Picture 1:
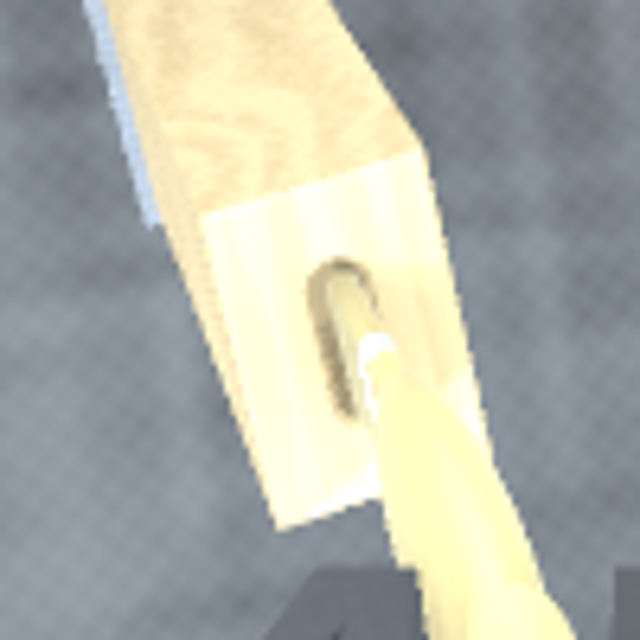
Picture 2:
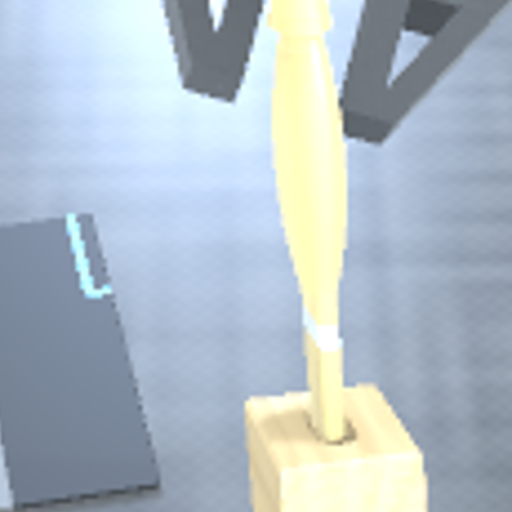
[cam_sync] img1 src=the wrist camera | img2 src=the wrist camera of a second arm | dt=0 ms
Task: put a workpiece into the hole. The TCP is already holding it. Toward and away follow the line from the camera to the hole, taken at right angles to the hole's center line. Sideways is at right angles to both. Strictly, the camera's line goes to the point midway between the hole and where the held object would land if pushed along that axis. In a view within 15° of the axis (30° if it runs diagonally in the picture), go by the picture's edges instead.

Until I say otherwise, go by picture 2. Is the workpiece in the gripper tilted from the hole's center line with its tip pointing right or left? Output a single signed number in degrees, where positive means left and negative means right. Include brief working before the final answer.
Tip at (327, 424)
30 mm back along its center line: (306, 121)
If it were straight, that would be at (306, 121)
The difference has a component of 0.2 px right
At about 10.74 px/mm, that's 0.2 / 10.74 = 0.0 mm
Its tail end leans asin(0.0 / 30) = 0° that way
=> 0
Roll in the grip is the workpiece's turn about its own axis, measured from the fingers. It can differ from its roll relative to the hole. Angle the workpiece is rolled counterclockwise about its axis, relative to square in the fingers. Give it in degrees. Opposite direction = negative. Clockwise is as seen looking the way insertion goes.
10
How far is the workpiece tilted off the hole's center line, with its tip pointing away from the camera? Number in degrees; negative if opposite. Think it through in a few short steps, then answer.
If it were straight, the workpiece would be seen about 70° from end-on
It's seen about 70° from end-on
Its tail end leans 70 - 70 = 0°
=> 0
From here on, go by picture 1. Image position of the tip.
(355, 340)
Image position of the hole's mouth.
(352, 344)
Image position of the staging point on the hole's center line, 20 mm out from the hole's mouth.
(430, 504)
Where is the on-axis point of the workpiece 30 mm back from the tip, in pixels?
(481, 597)
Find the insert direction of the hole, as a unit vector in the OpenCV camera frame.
[-0.35, -0.24, 0.90]
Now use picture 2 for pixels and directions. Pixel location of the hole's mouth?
(329, 424)
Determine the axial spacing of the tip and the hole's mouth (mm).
0.2 mm
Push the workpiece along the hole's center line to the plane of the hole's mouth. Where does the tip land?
(327, 425)
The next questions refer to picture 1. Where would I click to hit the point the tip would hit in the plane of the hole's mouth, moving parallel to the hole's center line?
(354, 339)
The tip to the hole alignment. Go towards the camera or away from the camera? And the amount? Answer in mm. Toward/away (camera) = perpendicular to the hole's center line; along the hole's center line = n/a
Away, 0.2 mm
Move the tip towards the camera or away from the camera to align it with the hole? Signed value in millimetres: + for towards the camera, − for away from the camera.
-0.2
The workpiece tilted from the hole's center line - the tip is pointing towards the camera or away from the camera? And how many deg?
0 degrees
